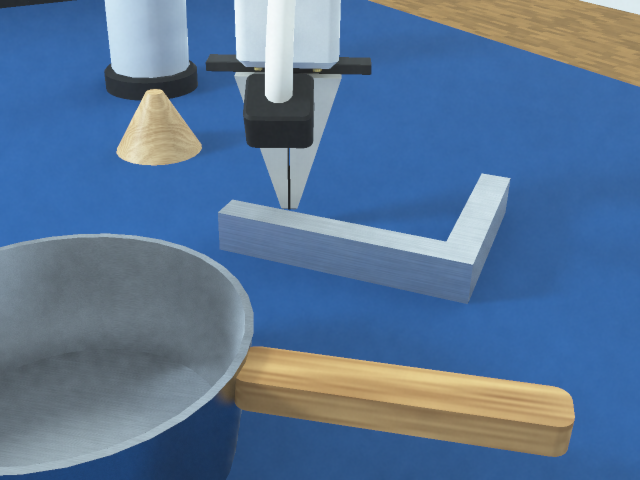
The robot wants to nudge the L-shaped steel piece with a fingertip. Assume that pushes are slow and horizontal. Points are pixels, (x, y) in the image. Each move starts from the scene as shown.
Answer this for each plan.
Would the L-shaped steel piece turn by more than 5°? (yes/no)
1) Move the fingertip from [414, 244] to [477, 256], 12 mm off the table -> no
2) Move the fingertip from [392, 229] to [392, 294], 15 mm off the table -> yes
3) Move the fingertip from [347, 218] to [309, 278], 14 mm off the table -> yes
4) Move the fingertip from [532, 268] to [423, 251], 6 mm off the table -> no
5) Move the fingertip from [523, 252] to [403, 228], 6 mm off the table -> yes
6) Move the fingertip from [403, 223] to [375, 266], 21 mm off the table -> no
